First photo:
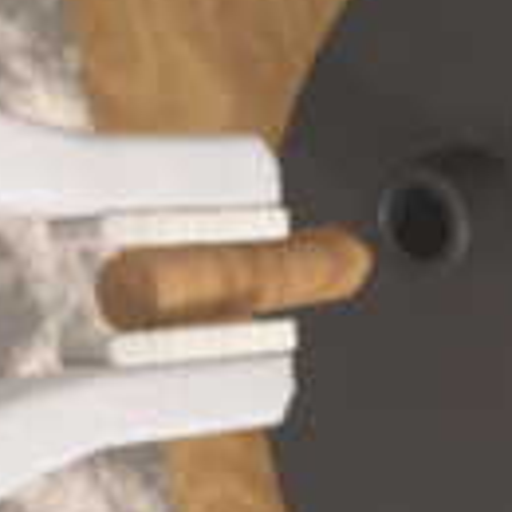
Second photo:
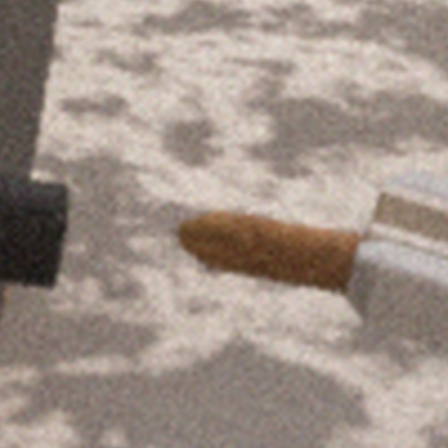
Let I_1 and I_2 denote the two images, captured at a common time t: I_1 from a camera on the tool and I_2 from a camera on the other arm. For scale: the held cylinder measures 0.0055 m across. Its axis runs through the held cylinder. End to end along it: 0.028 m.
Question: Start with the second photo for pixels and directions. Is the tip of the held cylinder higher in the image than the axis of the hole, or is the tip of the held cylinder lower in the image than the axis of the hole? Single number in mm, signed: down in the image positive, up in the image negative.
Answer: -1.9
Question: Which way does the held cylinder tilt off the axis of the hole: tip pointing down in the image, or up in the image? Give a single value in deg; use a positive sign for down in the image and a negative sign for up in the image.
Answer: -2
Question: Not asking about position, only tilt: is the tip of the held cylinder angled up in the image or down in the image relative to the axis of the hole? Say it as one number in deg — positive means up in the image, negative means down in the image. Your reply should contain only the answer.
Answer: 2
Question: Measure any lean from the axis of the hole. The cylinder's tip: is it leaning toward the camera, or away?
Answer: away
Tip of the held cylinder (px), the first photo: (359, 258)
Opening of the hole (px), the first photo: (414, 223)
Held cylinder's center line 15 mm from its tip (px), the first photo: (242, 276)
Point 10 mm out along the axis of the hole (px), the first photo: (342, 250)
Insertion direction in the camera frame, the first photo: [0.56, -0.30, 0.77]
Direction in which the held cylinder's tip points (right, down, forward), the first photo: [0.55, -0.17, 0.82]
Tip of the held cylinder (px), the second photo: (178, 233)
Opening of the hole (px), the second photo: (61, 237)
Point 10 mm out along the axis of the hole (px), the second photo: (170, 254)
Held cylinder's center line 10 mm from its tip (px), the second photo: (289, 253)
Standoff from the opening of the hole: 10.5 mm
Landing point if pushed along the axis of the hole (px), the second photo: (64, 216)
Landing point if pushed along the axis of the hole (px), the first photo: (433, 229)
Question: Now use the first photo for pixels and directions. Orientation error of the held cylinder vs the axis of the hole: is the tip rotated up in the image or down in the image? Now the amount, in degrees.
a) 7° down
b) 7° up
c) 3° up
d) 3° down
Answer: a
